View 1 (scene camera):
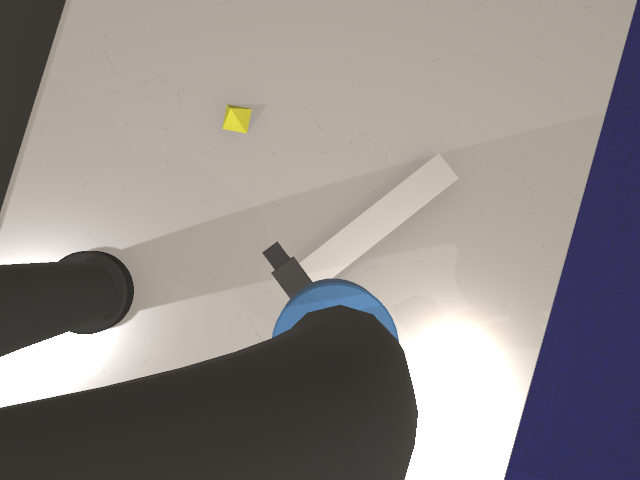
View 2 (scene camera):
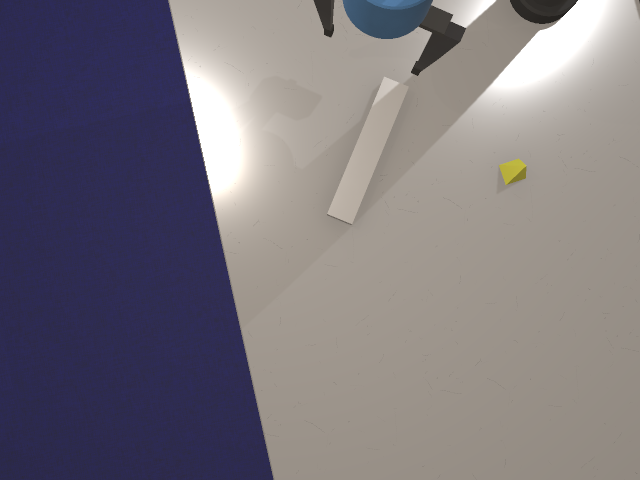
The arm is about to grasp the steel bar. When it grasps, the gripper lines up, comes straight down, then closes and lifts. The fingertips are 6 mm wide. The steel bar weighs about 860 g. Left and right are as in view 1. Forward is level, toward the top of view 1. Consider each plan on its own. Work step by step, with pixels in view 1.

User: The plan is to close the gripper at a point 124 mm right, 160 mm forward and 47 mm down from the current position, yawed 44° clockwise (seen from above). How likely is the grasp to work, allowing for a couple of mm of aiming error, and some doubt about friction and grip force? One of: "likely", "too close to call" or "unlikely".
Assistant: Open fingertips: (435, 210) and (446, 116)
Their height above the table: 7 mm
Way in: clear.
The fingers overlap it by 9 mm from their tips.
They meet a corner or a slope.
That's too steep for friction to hold.
Answer: unlikely

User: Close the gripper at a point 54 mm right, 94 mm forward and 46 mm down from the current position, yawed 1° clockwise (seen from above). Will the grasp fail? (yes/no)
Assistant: Open fingertips: (349, 183) and (405, 260)
Their height above the table: 7 mm
Way in: clear.
The fingers overlap it by 9 mm from their tips.
Width at the pads: 34 mm
Once gripped, the pads press on it head-on.
Weight: about 860 g
Center of mass: (377, 221), 1 mm horizontally from the middle of where it's gripped
The pads can hold that.
Answer: no

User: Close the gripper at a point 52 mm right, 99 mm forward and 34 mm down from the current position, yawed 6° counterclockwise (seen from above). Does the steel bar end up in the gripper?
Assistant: Open fingertips: (344, 181) and (409, 253)
Their height above the table: 20 mm
Way in: clear.
Between the pads: nothing. They close 4 mm short of it.
Answer: No.

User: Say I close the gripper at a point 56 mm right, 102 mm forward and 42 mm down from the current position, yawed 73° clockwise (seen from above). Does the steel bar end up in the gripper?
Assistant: Open fingertips: (352, 254) and (408, 176)
Their height above the table: 12 mm
Way in: a finger hits the steel bar at (413, 177).
Answer: No
